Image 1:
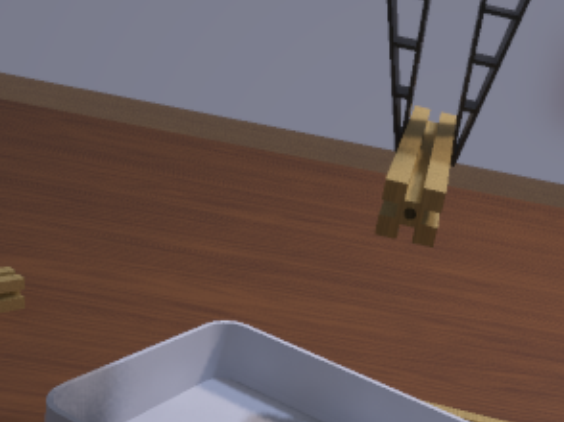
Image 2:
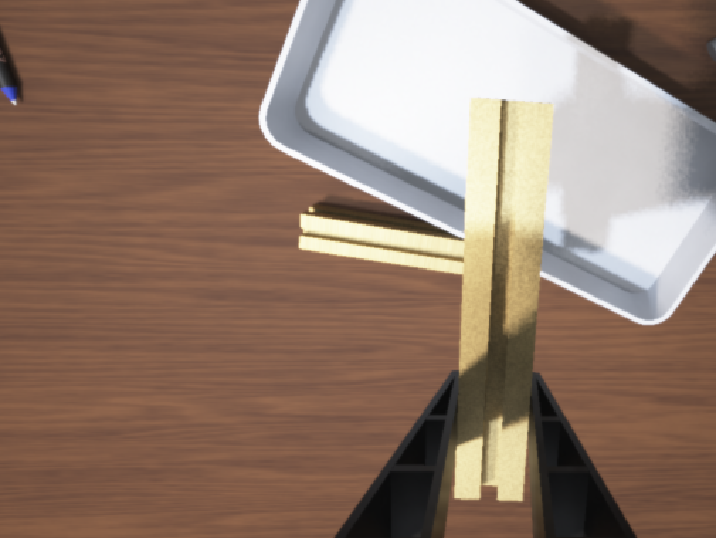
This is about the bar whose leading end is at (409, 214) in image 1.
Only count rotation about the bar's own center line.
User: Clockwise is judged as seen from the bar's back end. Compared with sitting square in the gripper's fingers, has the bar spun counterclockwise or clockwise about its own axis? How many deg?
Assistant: 2° counterclockwise
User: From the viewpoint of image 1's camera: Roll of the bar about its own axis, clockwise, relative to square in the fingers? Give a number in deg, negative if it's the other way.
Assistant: 2
